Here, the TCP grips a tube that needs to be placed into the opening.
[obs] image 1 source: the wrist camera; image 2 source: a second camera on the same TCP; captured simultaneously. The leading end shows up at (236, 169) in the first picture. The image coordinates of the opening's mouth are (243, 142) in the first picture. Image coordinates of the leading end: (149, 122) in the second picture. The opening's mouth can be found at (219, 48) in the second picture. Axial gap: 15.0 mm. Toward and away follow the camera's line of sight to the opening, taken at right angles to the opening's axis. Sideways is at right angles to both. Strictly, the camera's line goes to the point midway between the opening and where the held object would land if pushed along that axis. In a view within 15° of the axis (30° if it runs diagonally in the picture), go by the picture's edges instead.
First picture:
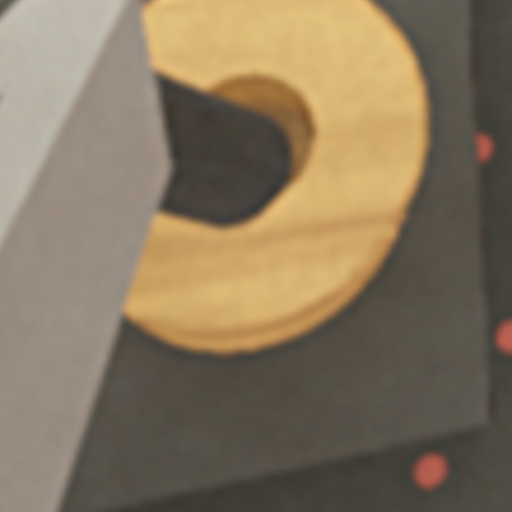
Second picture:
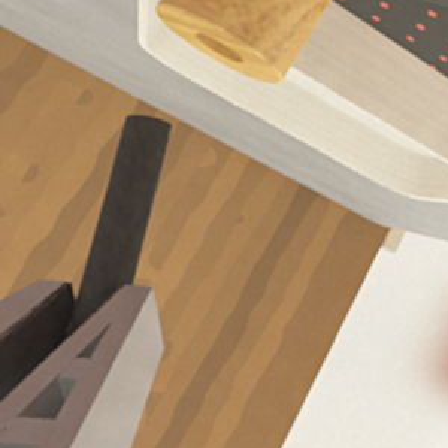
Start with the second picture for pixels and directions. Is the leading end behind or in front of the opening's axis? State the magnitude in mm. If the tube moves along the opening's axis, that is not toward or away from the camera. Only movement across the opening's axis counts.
2 mm in front

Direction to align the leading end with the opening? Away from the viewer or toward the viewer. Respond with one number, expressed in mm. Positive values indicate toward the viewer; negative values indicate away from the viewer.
-2

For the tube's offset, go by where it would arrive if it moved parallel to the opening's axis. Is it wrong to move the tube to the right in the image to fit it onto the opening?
No

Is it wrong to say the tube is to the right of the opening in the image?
Yes

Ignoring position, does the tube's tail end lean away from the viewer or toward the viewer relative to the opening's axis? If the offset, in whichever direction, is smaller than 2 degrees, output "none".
toward
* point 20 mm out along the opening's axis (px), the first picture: (232, 92)
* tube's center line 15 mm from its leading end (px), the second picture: (122, 225)
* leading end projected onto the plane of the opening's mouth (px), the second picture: (206, 37)
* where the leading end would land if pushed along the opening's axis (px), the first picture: (243, 199)
